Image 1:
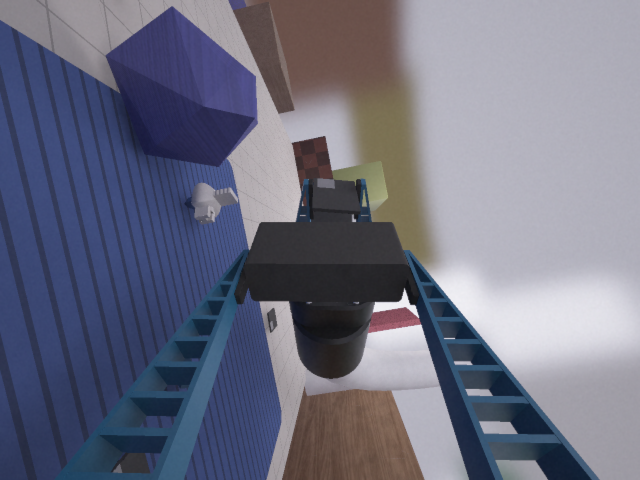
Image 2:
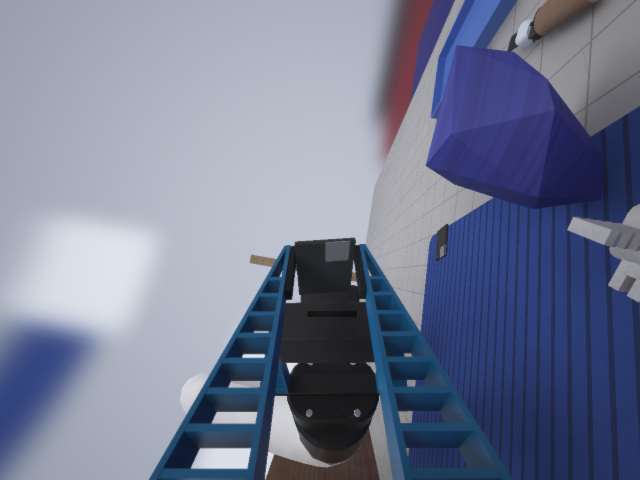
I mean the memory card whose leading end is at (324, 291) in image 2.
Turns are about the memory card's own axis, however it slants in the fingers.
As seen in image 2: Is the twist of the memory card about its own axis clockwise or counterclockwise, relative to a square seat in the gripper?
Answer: Counterclockwise
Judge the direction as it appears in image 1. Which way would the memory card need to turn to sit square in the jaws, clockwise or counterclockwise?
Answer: Counterclockwise
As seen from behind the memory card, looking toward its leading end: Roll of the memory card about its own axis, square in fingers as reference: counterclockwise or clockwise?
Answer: Counterclockwise
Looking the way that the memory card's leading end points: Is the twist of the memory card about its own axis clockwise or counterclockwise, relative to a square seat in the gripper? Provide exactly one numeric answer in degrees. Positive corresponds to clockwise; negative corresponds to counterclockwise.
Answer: -6
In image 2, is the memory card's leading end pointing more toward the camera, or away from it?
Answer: Away
